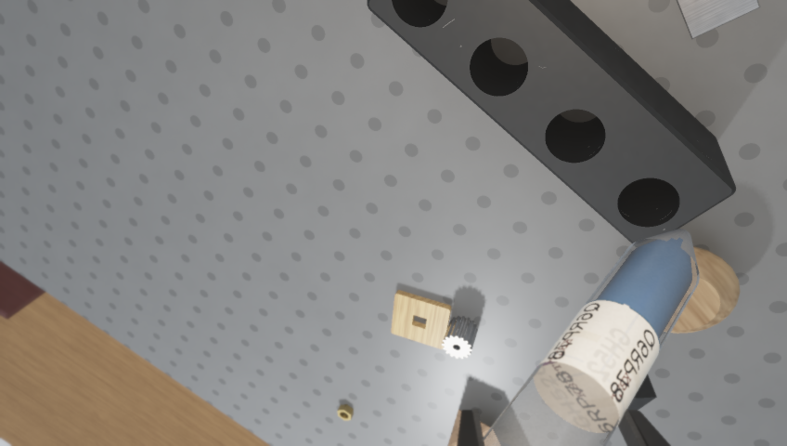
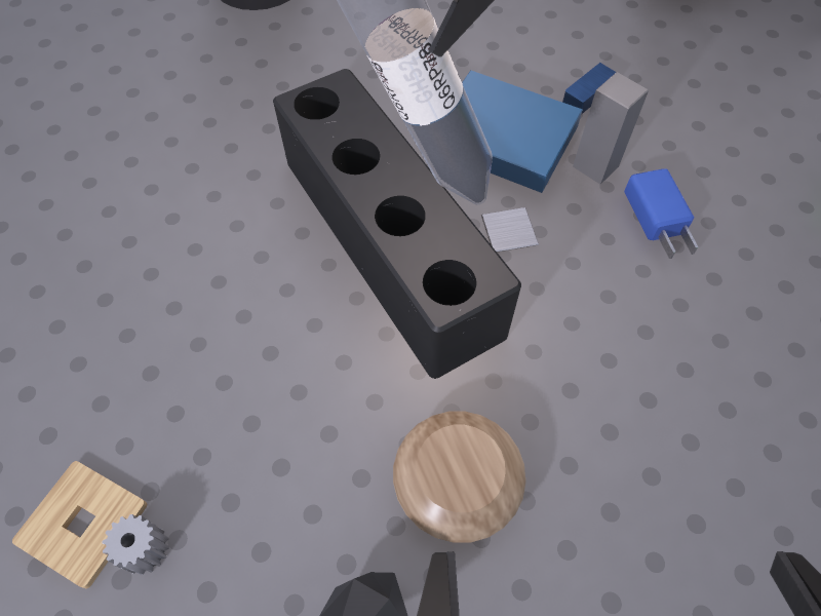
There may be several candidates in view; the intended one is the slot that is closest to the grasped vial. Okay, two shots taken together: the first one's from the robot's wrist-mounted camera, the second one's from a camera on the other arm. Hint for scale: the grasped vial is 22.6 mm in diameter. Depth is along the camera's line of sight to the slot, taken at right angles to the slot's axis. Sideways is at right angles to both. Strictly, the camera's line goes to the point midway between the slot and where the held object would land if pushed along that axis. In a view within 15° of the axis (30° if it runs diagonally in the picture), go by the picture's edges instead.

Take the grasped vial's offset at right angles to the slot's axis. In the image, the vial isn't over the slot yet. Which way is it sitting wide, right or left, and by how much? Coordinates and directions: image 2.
Right, 8.4 mm

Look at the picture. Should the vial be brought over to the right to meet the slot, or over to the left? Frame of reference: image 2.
left

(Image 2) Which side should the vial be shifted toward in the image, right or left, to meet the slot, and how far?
Left, 8.4 mm

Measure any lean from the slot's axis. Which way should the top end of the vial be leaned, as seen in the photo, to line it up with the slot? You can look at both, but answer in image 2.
Right

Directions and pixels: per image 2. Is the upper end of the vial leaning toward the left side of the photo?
Yes

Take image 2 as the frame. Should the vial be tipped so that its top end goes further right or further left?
right

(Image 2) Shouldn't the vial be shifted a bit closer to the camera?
Yes
